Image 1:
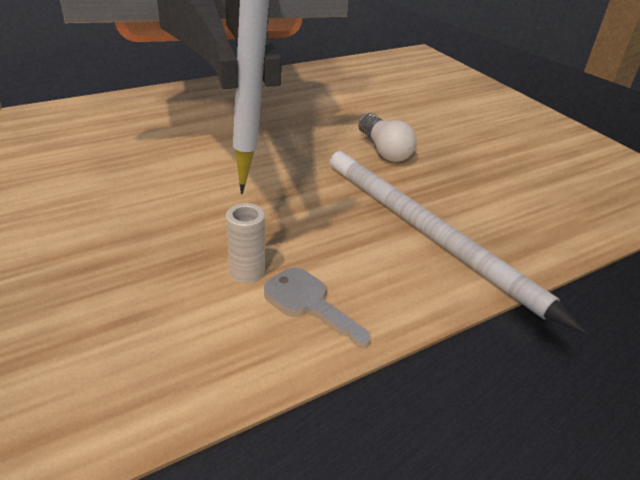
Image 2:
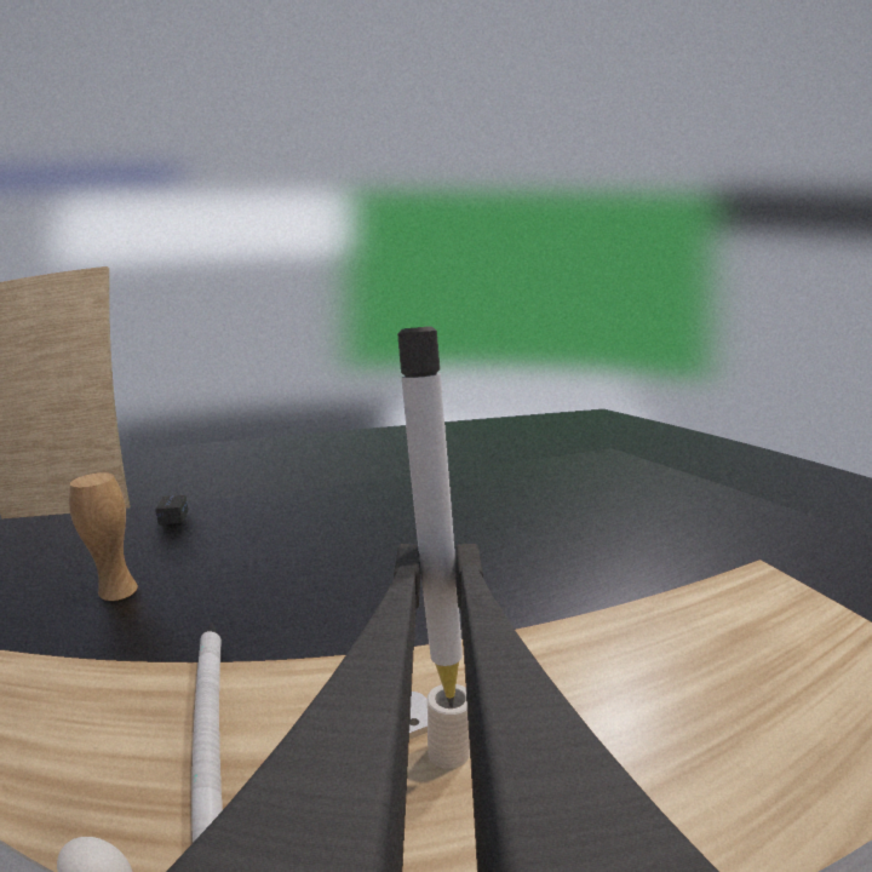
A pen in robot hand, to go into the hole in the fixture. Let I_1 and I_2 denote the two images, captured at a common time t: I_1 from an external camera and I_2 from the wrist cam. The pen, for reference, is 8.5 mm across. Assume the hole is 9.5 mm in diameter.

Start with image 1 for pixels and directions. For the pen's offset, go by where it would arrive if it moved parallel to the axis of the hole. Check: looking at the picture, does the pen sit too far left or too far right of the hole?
Too far left

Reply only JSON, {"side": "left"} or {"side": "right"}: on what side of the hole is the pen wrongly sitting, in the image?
{"side": "left"}

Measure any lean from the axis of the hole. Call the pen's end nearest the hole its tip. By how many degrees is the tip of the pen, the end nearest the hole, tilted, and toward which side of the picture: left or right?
4.7° to the left

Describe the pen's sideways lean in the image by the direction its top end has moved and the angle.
Right, 4.7°

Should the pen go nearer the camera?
Yes

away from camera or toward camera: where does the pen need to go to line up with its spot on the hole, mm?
toward camera, 7.6 mm

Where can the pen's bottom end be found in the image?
(241, 193)

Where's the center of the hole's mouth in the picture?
(245, 213)

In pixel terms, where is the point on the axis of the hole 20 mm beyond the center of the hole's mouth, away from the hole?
(244, 166)

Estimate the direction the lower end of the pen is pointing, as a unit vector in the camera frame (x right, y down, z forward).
[-0.14, 0.79, 0.60]

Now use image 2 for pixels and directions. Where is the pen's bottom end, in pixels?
(451, 706)

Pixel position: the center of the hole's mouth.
(450, 697)

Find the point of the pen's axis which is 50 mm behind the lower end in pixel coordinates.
(437, 559)

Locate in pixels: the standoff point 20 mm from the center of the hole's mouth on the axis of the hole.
(451, 649)

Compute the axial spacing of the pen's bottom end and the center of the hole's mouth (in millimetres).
3.7 mm

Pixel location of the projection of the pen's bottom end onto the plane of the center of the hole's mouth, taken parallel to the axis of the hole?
(451, 715)

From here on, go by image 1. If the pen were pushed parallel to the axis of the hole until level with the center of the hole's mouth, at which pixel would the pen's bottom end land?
(242, 201)

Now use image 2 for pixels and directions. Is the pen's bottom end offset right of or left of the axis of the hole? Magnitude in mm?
Right, 0.4 mm
